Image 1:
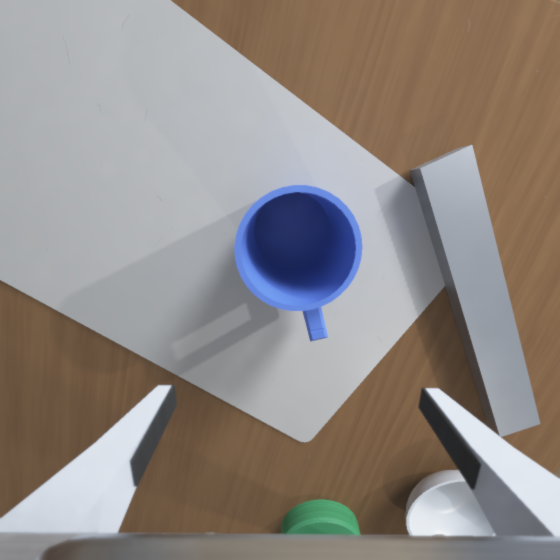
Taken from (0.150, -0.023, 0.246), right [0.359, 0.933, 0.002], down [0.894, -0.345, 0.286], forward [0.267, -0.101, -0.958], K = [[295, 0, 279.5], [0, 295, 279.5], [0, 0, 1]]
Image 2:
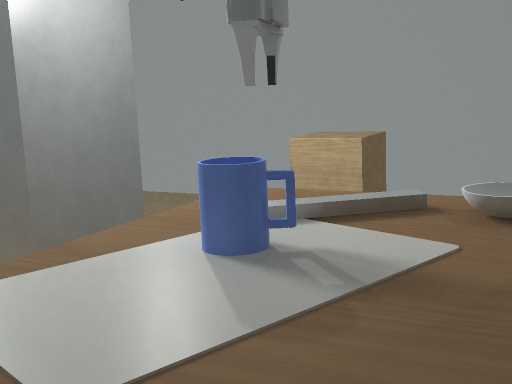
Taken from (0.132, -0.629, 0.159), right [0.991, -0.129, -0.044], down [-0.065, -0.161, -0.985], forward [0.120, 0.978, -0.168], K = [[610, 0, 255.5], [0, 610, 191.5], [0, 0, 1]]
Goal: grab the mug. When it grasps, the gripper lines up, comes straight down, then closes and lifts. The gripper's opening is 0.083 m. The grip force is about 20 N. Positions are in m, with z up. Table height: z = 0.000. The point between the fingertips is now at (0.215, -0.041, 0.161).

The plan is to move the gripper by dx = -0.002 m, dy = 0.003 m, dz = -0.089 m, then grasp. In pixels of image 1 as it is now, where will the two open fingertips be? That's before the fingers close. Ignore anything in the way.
(226, 297) and (358, 298)

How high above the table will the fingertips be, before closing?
0.072 m

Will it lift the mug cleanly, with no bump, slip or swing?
Yes.

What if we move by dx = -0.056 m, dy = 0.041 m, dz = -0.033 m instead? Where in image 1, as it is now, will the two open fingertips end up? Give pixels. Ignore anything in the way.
(234, 188) and (451, 191)

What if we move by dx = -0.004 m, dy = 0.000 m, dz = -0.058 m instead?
(210, 315) and (367, 317)
